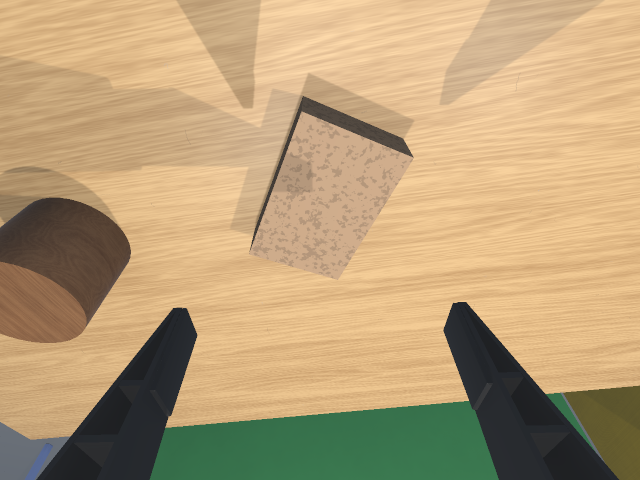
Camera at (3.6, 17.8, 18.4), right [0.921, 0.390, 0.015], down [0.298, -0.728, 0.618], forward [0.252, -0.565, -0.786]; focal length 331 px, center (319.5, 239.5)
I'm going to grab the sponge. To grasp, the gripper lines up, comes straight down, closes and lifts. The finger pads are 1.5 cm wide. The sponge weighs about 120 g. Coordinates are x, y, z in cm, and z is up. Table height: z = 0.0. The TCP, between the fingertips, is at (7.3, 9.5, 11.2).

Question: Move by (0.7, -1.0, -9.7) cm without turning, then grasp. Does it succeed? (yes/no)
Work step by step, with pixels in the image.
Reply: Open fingertips: (249, 201) and (395, 198)
Their height above the table: 1.5 cm
Way in: clear.
The fingers overlap it by 1.2 cm from their tips.
Width at the pads: 7.2 cm
Once gripped, the pads press on it about 20° from head-on.
Weight: about 120 g
Center of mass: (322, 198), 0.1 cm horizontally from the middle of where it's gripped
The pads can hold that.
Answer: yes
